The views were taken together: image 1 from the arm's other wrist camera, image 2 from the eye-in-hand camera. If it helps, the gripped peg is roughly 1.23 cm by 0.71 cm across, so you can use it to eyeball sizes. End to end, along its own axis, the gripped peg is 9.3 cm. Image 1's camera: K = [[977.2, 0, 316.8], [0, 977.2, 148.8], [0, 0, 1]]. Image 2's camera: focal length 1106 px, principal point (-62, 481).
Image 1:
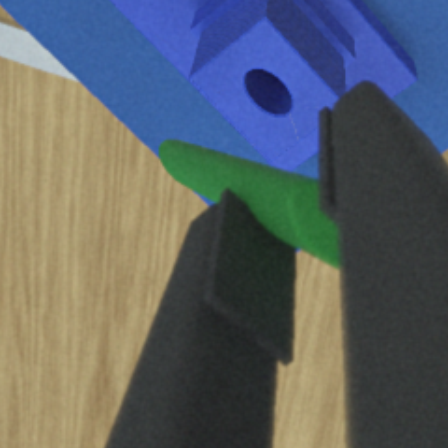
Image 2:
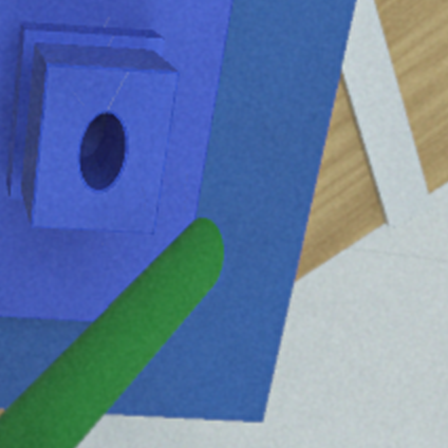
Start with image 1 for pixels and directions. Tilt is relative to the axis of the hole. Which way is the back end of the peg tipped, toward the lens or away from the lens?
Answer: Toward the lens

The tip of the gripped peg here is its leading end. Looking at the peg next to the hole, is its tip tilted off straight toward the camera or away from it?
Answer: Its tip is tilted off away from the camera.

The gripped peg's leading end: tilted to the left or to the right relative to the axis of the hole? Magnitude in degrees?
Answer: 12° left

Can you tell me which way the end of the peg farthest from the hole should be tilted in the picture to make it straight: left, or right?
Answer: Left

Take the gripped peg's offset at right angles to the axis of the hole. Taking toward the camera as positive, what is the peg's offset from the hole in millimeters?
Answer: -4.3 mm

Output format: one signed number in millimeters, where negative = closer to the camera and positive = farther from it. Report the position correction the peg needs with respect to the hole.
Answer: -4.3
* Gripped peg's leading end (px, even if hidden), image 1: (184, 164)
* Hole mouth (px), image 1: (268, 93)
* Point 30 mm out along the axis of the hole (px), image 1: (261, 161)
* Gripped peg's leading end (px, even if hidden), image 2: (201, 255)
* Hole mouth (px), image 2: (102, 152)
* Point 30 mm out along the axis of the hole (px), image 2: (129, 198)
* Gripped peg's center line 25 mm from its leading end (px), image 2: (141, 321)
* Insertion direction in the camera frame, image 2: [0.00, -0.48, 0.88]
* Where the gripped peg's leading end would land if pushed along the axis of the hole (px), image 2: (167, 205)
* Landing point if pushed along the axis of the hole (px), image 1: (200, 99)
